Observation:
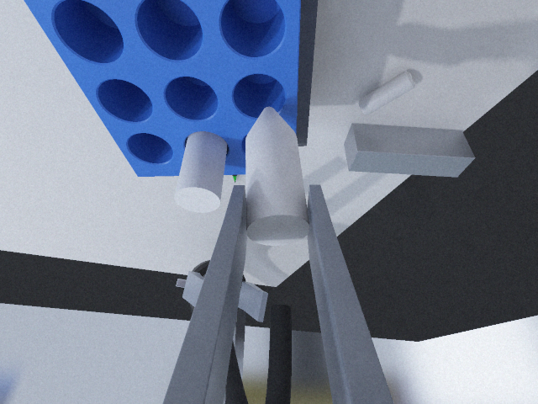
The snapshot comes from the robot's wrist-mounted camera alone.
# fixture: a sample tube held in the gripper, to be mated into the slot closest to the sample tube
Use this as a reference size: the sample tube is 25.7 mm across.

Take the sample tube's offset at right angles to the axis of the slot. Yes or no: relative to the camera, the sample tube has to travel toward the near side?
Yes
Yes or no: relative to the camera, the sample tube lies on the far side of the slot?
Yes
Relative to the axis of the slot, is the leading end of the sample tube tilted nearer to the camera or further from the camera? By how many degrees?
0 degrees
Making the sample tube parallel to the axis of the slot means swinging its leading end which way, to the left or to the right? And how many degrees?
right, 4 degrees
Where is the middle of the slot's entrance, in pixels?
(259, 98)
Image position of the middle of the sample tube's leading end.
(268, 111)
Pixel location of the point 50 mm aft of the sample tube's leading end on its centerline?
(274, 185)
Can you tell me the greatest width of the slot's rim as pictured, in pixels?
52 px
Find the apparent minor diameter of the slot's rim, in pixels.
44 px
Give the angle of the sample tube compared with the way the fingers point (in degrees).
12 degrees
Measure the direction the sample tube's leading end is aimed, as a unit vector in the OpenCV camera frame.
[-0.05, -0.83, 0.56]
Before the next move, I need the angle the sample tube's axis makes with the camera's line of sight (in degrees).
39 degrees
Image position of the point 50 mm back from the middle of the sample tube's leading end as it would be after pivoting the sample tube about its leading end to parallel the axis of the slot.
(267, 185)
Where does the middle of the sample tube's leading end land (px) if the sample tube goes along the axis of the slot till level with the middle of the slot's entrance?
(269, 105)
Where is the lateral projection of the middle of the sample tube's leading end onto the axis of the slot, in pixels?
(259, 104)
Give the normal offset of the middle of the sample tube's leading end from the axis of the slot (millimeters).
7 mm
